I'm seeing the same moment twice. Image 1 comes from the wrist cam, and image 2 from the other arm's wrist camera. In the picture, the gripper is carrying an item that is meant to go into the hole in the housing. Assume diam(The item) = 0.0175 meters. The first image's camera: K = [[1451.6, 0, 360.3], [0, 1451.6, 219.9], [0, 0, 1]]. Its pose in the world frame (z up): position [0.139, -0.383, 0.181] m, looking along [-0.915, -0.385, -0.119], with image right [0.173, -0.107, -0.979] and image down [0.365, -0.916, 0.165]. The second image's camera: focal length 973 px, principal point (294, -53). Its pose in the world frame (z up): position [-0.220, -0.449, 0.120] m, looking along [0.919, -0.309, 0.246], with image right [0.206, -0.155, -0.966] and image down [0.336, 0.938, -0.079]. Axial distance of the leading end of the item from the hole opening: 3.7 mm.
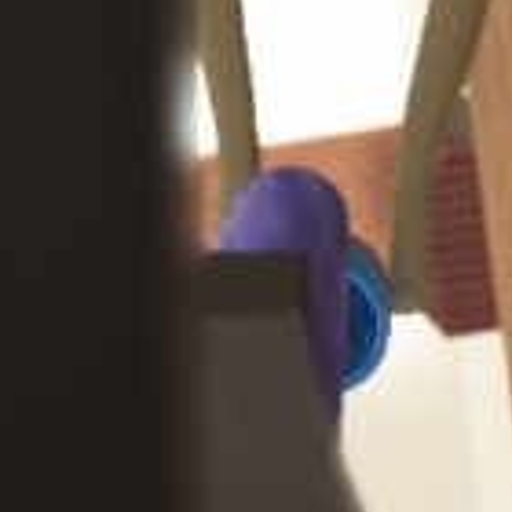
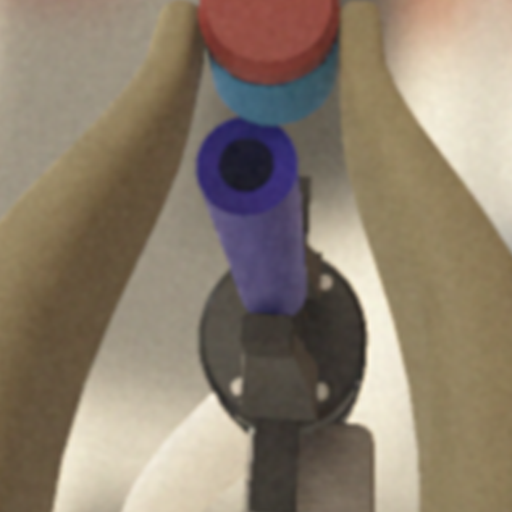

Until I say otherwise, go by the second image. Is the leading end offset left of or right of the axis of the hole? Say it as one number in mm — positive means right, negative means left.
-7.2
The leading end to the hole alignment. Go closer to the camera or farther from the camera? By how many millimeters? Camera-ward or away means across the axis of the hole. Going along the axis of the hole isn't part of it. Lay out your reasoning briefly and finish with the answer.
The second image: leading end at (246, 164), hole at (274, 65)
The first image: leading end at (289, 224), hole at (318, 328)
Let g be the gap along the axis, d the offset away from the second image's camera, and s the offset to the right in the second image
s ≈ -7.2 mm
In the second image it looks 16.1 mm out along the axis: 0.39 g - 0.92 d - 0.05 s = 16.1
In the first image it looks -14.5 mm out along the axis: 0.27 g + 0.96 d + 0.08 s = -14.5
Solving: g = 3.7 mm, d = -15.5 mm
Answer: Farther, 15.5 mm
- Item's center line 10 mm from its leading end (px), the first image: (286, 239)
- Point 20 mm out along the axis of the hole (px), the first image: (313, 367)
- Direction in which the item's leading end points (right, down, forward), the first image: [0.00, -0.20, 0.98]
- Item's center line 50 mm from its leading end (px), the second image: (262, 236)
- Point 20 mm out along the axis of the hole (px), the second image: (278, 106)
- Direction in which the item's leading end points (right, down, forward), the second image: [-0.02, -0.50, -0.87]
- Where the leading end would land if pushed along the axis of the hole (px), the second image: (245, 157)
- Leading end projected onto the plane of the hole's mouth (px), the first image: (291, 219)
